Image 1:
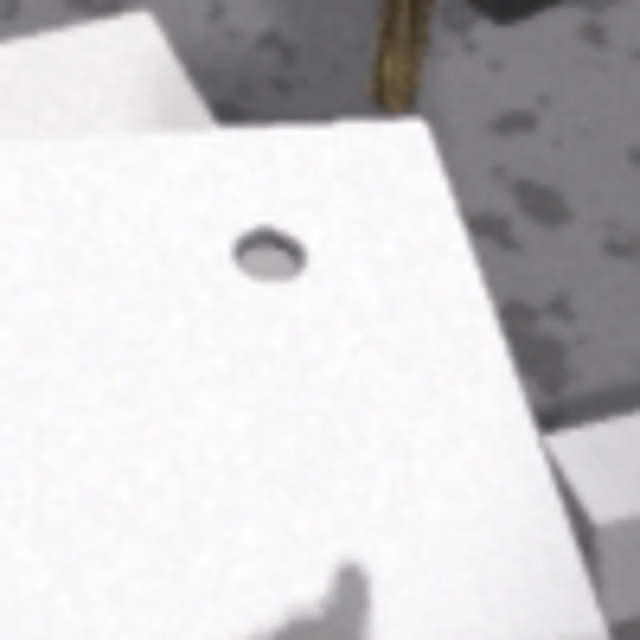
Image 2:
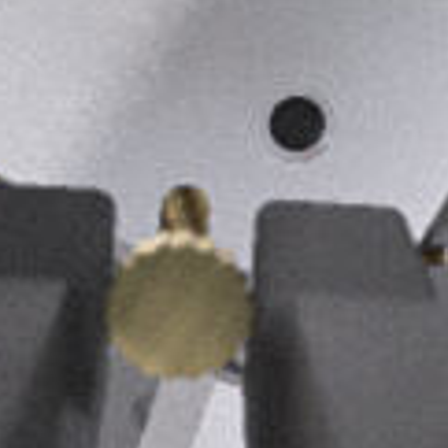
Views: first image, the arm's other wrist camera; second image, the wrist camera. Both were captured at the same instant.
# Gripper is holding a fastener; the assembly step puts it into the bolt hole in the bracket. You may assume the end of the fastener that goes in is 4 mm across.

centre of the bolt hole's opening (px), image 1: (269, 254)
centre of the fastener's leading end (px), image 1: (391, 96)
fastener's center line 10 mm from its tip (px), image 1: (408, 1)
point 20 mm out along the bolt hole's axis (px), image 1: (290, 96)
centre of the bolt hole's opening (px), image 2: (297, 126)
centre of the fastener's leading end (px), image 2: (185, 207)
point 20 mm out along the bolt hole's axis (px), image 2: (309, 175)
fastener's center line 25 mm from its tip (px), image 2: (179, 304)
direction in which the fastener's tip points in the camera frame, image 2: [0.03, -0.30, 0.95]
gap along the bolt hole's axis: 27.9 mm
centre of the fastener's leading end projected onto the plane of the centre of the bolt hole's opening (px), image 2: (190, 133)
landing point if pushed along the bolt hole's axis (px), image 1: (351, 325)
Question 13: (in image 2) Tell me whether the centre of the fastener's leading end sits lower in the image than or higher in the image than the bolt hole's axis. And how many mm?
lower, 0.7 mm
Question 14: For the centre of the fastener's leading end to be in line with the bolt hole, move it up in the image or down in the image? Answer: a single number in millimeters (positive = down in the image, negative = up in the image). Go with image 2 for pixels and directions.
-0.7
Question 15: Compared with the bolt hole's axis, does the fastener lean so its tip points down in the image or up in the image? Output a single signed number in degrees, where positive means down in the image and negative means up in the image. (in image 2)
0
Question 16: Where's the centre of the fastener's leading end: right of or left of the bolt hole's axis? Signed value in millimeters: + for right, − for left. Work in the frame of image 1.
8.1
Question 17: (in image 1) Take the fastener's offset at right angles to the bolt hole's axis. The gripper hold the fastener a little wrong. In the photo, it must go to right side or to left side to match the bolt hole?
Left side
